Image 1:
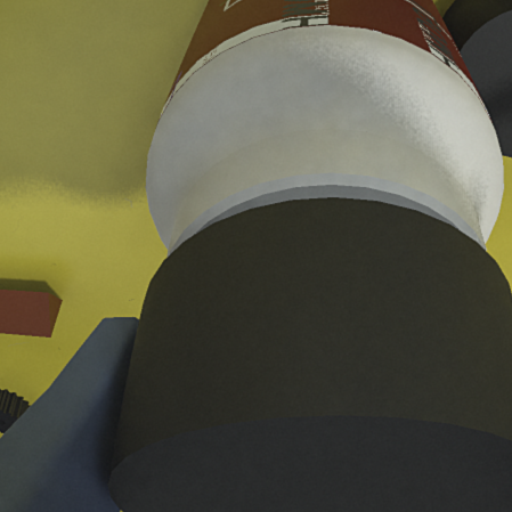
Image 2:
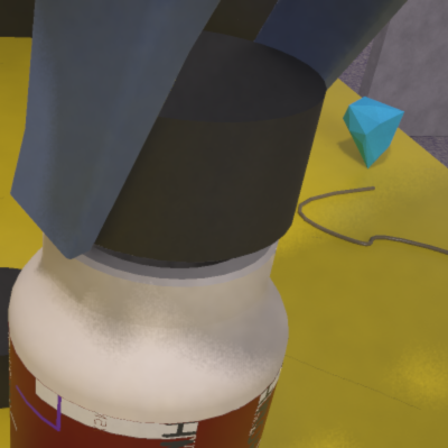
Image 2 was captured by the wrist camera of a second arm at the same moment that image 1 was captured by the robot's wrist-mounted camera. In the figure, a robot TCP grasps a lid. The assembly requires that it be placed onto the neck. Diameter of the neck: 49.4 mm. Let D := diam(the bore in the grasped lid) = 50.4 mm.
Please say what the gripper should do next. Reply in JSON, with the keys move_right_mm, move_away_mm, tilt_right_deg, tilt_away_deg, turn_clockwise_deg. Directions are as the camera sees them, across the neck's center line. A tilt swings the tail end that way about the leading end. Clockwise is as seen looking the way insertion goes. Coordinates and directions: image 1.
{"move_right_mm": 0.0, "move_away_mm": 0.0, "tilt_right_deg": 0, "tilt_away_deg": 0, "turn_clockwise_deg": 0}
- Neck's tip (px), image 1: (328, 310)
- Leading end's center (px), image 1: (328, 339)
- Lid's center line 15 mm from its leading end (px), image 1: (330, 434)
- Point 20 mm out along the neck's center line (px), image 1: (330, 432)
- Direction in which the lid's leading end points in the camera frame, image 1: [0.00, -0.85, 0.53]
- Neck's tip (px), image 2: (161, 213)
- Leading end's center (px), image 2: (164, 191)
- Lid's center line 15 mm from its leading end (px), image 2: (173, 121)
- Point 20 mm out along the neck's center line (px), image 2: (173, 123)
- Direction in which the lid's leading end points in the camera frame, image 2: [-0.09, 0.82, 0.56]
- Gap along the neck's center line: 5.2 mm
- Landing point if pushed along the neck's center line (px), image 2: (161, 213)
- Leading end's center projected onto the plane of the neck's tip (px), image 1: (328, 310)
